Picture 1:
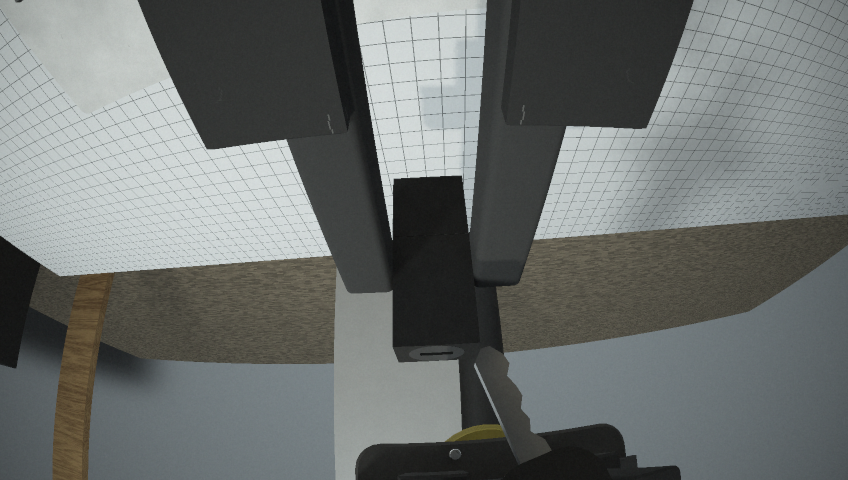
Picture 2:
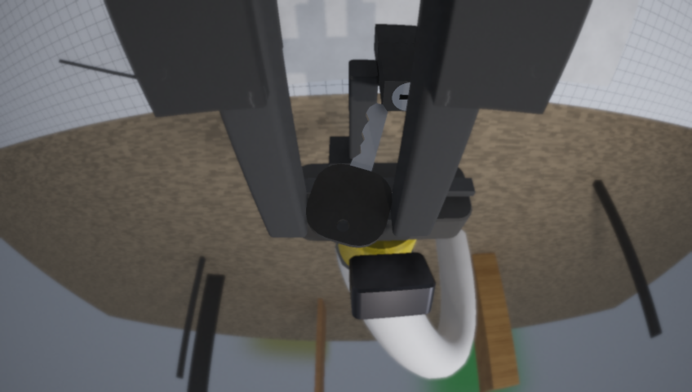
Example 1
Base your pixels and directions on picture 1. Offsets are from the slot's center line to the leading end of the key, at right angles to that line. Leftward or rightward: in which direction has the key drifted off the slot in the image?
Rightward
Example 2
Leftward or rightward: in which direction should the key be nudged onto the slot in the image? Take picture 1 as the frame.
Leftward
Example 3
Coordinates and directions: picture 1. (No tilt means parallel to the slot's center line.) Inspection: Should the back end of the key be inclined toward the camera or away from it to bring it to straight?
The back end should be inclined 11.0° away from the camera.
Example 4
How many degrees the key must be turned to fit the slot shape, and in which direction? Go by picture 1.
5.6° counterclockwise
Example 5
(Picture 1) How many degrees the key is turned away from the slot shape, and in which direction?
5.6° clockwise
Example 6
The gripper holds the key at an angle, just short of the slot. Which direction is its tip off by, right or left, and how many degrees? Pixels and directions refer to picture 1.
Left, 17.1 degrees
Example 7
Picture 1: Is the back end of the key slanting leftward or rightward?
It slants rightward.
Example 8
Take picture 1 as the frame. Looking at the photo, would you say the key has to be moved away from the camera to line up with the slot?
Yes
